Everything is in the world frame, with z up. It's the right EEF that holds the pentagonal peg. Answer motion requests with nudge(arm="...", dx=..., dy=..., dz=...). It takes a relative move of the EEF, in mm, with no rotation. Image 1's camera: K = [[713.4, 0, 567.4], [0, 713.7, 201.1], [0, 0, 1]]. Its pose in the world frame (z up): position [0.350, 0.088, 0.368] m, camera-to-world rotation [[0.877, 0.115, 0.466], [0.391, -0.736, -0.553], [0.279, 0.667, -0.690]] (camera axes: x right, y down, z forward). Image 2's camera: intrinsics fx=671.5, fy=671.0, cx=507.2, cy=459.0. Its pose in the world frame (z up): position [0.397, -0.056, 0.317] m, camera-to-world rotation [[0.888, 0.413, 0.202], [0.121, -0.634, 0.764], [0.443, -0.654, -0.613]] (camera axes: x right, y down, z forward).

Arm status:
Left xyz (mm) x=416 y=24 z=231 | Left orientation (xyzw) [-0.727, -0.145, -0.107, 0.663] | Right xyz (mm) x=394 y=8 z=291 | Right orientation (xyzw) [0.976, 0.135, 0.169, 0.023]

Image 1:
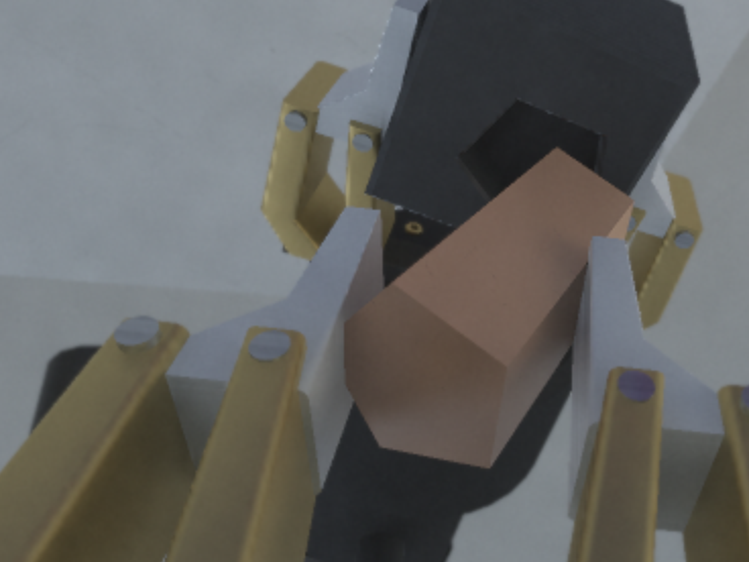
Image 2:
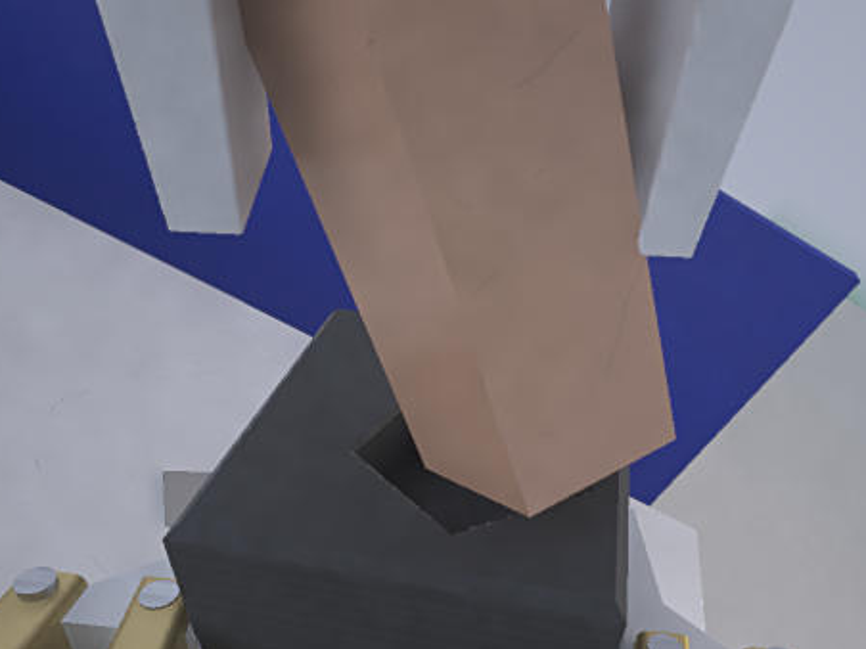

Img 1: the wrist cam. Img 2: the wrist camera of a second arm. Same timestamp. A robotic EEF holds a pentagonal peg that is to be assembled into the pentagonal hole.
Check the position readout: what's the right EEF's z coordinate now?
291
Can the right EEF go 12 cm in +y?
nudge(arm="right", dx=0, dy=120, dz=0)
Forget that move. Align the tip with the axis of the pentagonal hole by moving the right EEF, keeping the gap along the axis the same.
nudge(arm="right", dx=-8, dy=4, dz=-3)
